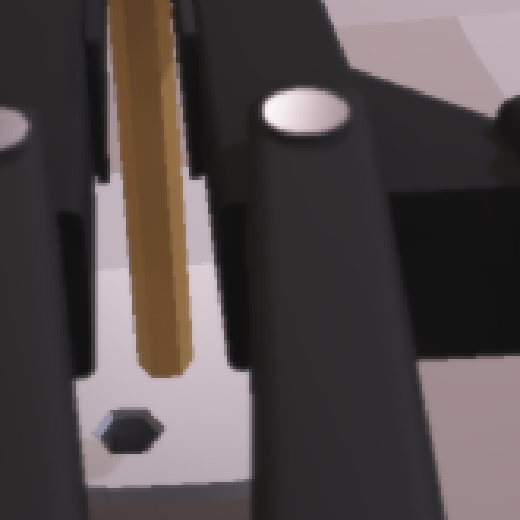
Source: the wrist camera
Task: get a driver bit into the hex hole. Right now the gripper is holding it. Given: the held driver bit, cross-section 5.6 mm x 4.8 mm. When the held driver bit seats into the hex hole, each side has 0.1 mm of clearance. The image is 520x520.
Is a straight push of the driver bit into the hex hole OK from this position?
No. Move the driver bit 4.1 mm left. Then slide it straight in.
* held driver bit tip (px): [165, 363]
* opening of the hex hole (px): [128, 430]
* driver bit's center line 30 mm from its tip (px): [145, 92]
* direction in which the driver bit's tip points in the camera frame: [0.08, 0.93, 0.36]
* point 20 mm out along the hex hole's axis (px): [116, 264]
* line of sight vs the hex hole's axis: 48°

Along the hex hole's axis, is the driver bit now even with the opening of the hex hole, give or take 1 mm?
no
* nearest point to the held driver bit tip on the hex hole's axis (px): [123, 363]
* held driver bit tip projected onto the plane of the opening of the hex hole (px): [169, 430]
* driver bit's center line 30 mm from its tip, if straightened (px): [149, 96]
